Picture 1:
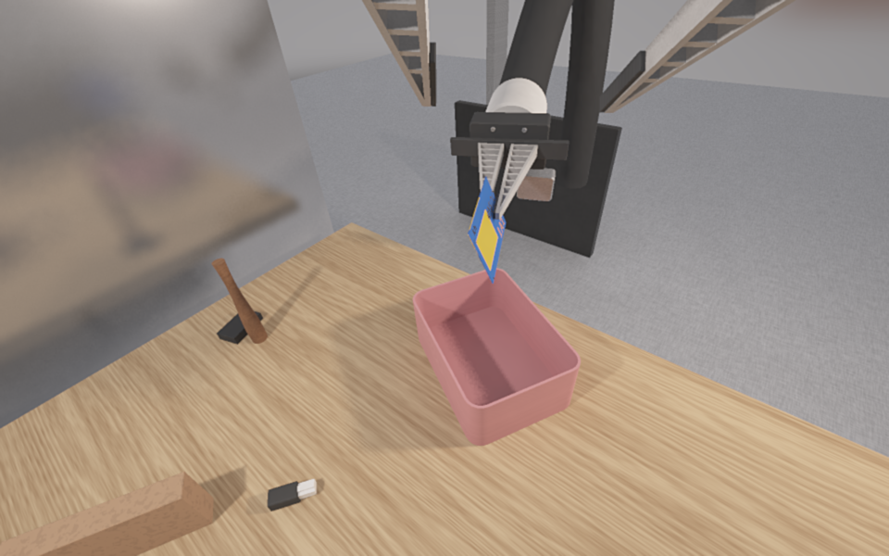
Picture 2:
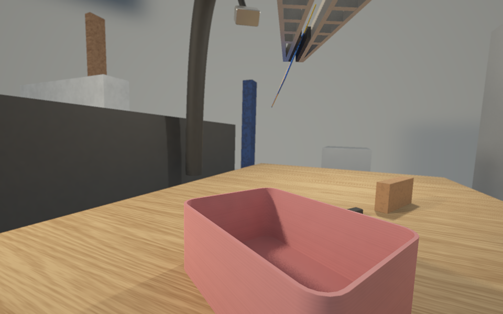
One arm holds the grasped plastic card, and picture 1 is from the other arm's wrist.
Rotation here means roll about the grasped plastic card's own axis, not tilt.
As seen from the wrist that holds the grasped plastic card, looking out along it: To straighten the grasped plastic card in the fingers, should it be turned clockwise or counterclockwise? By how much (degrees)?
21° counterclockwise
